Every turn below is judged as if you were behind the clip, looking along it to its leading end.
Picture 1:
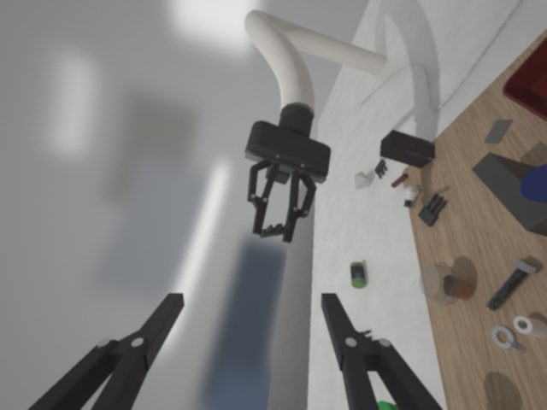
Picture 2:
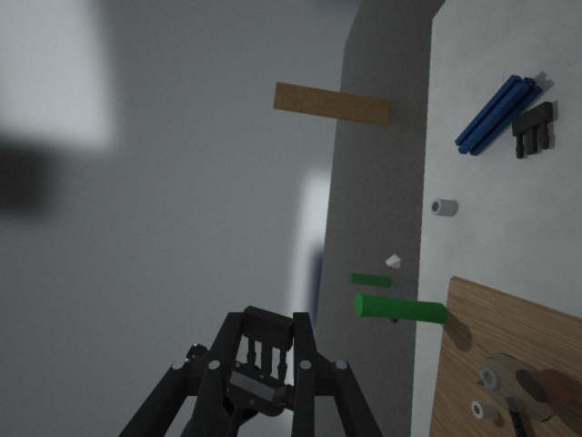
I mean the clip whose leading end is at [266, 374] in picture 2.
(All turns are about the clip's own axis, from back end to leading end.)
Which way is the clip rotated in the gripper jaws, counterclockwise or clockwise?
clockwise
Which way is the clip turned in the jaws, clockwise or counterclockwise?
clockwise
